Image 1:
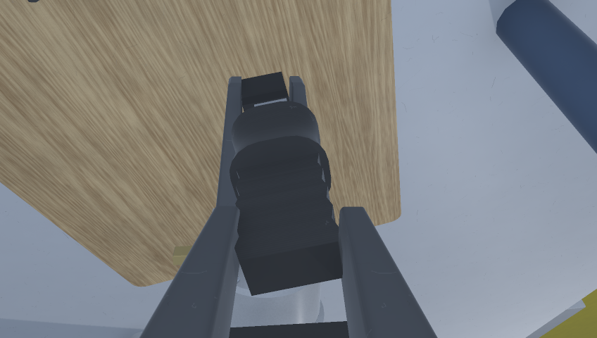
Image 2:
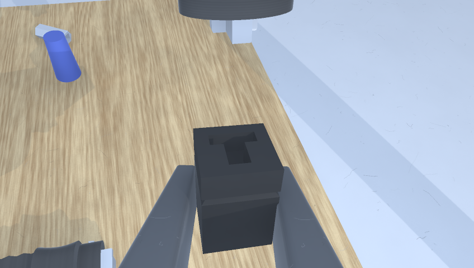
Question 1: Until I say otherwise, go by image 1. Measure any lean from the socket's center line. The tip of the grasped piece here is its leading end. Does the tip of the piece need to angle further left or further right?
Further left

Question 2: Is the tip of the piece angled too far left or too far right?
Too far right

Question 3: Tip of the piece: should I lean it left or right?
Left.

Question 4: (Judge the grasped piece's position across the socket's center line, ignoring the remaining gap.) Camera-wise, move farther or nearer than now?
Farther

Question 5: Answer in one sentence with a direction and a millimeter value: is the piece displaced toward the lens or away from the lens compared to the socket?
It is displaced 14 mm toward the lens.

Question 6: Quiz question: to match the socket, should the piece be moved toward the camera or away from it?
Away from it
